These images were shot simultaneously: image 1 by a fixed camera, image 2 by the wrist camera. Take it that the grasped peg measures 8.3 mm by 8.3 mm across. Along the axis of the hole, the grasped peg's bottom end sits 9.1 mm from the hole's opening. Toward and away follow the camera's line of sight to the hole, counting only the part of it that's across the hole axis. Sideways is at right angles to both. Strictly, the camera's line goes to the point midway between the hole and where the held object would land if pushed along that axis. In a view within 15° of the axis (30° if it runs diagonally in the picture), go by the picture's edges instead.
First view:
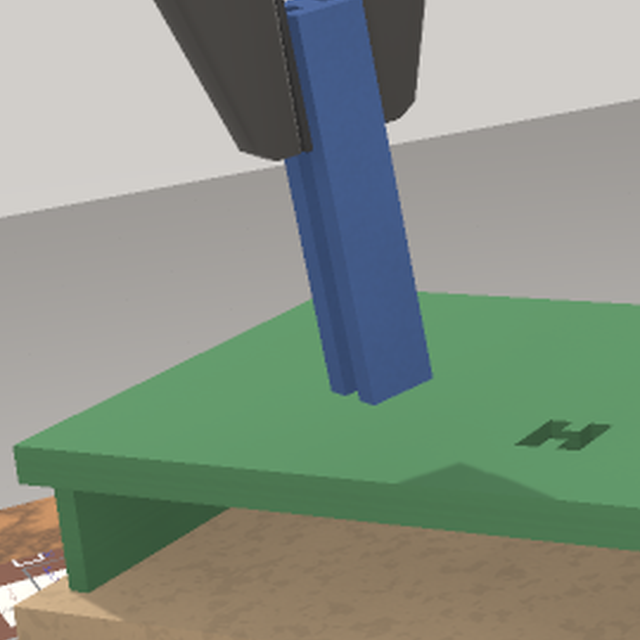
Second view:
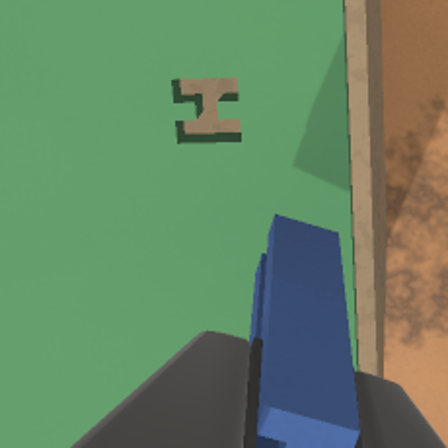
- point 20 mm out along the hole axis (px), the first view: x=548, y=270
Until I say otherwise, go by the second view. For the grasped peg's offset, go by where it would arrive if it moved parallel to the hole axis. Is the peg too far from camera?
Yes
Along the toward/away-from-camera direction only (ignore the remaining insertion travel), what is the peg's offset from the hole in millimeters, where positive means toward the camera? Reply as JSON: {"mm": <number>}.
{"mm": -9.3}
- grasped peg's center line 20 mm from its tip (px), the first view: x=349, y=220
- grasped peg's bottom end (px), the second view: x=296, y=252
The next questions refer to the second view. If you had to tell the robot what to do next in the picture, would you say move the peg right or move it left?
I'd say move it left.
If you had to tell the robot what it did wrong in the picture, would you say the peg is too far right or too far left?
I'd say it's too far right.
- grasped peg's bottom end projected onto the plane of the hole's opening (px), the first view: x=391, y=459
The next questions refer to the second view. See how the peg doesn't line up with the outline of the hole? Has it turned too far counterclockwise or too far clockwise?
clockwise
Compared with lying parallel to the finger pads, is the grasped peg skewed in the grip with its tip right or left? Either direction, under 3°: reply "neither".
neither
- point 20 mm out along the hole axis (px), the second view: x=174, y=154
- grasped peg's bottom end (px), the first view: x=382, y=384
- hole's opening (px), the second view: x=206, y=110
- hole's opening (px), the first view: x=564, y=435
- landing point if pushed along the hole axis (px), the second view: x=303, y=227
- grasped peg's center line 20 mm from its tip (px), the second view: x=297, y=325
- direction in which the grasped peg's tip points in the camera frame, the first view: [0.12, 0.95, 0.30]
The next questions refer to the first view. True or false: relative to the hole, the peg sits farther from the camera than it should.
False
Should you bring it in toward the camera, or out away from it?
Out away from it
